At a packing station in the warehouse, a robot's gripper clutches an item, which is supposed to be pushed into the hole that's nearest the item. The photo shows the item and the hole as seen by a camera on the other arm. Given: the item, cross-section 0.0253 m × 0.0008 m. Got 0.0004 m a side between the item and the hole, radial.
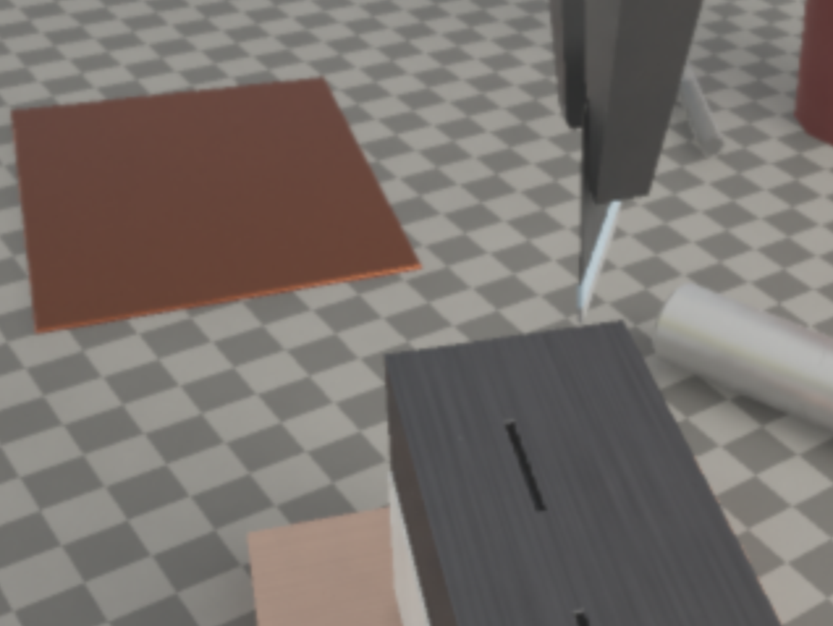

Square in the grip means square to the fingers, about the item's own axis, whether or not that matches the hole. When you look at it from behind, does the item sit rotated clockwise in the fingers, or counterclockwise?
clockwise

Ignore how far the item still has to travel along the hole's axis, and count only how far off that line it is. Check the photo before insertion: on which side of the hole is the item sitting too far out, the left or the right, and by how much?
The right, 13 mm

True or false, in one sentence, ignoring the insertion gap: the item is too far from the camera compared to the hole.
True, it is too far from the camera.

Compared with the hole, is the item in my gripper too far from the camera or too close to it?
It's too far from the camera.

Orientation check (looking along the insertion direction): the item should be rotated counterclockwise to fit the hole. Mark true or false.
True

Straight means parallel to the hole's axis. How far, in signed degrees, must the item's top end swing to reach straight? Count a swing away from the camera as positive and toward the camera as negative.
+18°

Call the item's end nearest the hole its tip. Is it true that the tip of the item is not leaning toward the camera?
Yes

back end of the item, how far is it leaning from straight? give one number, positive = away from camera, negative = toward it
-18°
